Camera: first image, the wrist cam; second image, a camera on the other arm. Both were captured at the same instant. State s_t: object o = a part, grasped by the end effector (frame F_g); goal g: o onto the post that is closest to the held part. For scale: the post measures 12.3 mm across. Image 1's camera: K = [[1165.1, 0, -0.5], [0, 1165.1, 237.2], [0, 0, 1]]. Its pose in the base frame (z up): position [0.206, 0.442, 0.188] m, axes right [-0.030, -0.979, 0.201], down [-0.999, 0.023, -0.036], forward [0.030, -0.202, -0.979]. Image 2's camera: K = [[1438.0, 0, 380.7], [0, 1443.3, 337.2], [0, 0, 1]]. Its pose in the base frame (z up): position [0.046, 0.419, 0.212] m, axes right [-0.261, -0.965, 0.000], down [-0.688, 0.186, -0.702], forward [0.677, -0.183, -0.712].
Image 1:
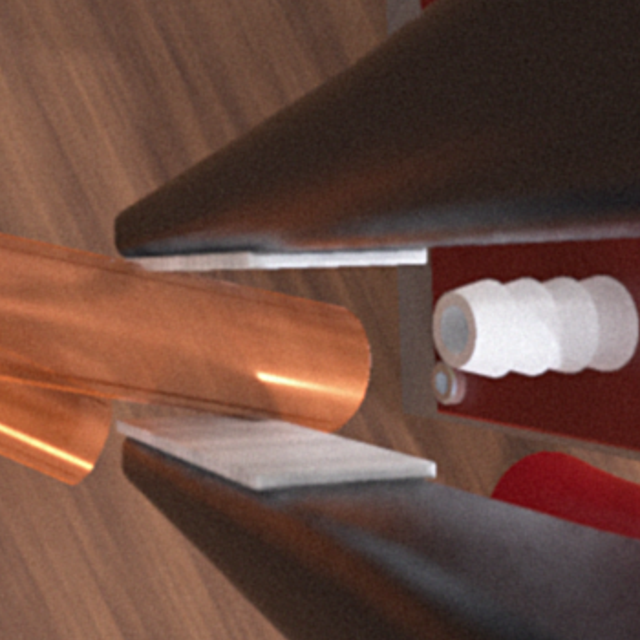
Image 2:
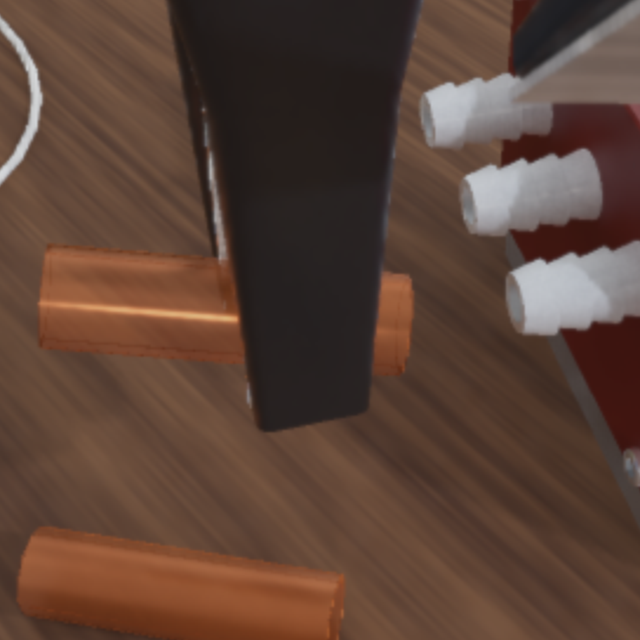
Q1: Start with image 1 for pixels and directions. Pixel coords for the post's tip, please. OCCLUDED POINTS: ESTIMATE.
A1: [454, 329]
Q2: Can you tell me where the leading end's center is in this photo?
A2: [329, 369]
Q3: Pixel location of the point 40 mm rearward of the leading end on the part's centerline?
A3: [23, 310]
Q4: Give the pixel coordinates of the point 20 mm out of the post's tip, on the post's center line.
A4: [307, 336]
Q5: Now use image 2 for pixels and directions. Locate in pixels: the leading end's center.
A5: [403, 325]
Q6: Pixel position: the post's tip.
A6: [515, 303]
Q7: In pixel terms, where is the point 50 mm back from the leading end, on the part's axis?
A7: [66, 297]
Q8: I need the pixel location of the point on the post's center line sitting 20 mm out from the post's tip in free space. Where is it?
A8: [392, 327]
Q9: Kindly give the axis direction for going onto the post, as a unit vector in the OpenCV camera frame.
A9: [0.97, -0.19, 0.18]
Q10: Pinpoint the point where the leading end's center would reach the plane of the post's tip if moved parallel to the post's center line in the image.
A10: [524, 302]
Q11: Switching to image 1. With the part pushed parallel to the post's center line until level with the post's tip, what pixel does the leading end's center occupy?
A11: [473, 362]
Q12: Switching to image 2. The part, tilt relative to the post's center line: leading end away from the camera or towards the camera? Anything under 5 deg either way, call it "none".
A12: none
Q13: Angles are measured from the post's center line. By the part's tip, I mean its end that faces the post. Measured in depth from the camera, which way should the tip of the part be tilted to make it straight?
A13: Away from the camera
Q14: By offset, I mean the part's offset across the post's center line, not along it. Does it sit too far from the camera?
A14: No.
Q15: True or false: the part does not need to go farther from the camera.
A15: False
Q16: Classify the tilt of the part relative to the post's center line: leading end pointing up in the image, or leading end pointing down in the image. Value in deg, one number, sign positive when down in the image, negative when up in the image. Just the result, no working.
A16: 15
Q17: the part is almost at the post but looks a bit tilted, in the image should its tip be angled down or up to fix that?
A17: its tip should be angled up.
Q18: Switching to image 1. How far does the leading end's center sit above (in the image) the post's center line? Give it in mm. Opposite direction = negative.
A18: -4
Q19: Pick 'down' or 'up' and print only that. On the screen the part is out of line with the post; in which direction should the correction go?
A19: up
